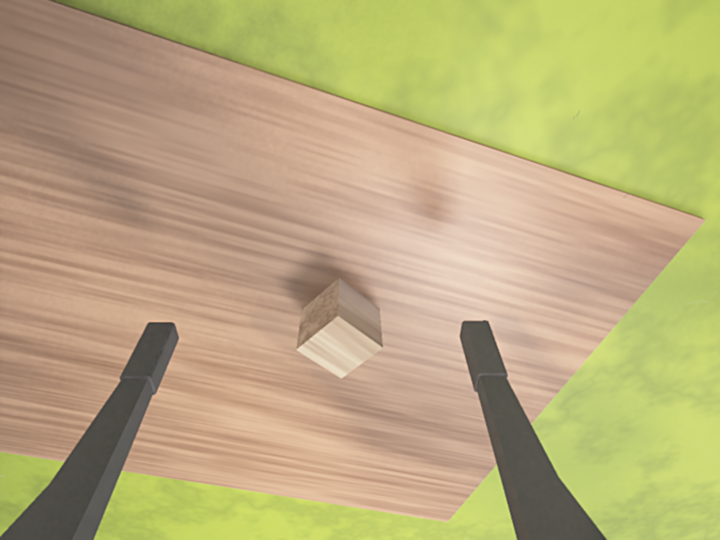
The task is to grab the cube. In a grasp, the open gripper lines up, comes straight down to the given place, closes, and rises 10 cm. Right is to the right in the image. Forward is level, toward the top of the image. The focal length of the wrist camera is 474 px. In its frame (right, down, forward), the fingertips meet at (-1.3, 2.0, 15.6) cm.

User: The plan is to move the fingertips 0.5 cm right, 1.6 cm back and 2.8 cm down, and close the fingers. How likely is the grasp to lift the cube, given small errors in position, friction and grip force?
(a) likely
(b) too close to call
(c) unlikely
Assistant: c

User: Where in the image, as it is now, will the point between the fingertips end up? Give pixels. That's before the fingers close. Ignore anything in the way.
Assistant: (338, 311)

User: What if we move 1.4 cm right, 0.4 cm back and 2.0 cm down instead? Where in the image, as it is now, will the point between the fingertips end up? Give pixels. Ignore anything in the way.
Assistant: (360, 300)

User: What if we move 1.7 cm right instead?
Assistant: (370, 328)

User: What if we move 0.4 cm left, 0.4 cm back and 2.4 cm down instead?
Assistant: (313, 295)

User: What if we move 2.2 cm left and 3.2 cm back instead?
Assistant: (263, 394)

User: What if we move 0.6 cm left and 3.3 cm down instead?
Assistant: (309, 271)

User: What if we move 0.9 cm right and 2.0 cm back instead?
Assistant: (346, 371)
